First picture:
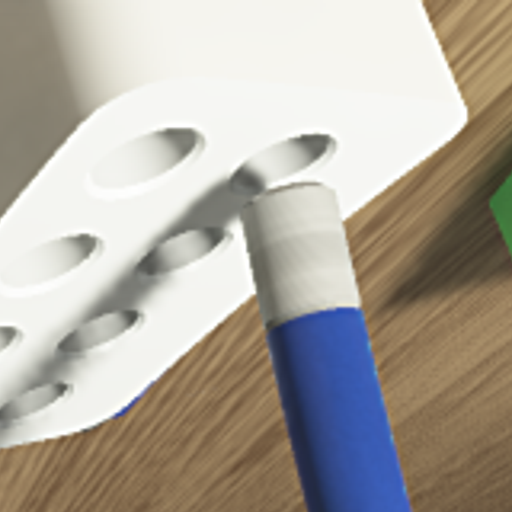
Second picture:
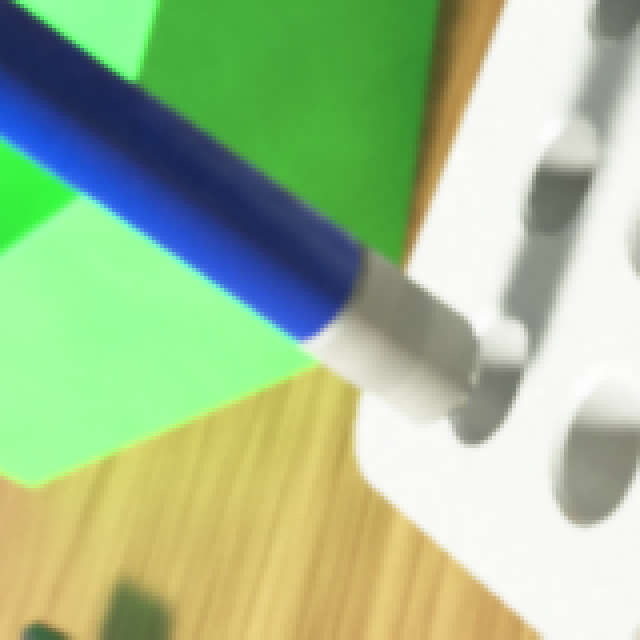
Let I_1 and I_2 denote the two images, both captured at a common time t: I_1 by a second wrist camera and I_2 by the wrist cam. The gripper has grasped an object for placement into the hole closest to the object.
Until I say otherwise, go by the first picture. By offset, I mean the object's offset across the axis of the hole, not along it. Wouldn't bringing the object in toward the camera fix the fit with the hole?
No
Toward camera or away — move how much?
3 mm away from the camera.
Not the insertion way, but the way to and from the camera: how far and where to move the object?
3 mm farther from the camera
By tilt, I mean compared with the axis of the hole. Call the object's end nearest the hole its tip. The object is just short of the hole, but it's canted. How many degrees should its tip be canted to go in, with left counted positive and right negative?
+9°
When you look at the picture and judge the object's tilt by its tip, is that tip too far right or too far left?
The tip is too far right.
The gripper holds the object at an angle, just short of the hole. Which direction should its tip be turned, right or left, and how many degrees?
Left, 9 degrees
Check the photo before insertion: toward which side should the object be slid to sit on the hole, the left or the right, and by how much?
The right, 1 mm
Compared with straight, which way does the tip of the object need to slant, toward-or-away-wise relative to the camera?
Away from the camera
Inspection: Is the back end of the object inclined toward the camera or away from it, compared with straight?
The back end is inclined 3° away from the camera.
